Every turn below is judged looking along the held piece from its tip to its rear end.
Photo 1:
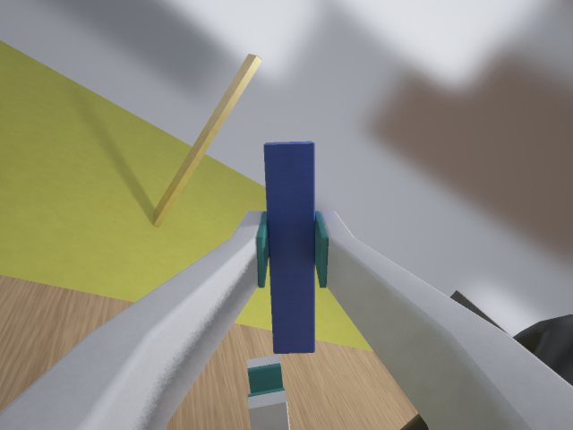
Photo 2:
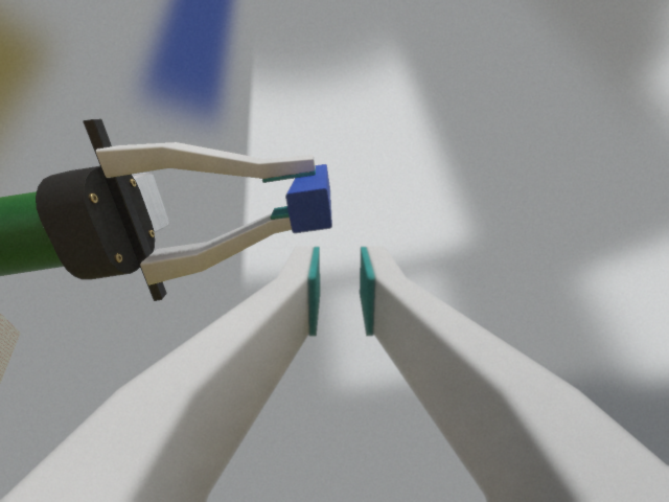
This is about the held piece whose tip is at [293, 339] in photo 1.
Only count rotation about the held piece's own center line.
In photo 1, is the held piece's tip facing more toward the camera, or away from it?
away
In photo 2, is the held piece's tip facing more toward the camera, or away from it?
toward
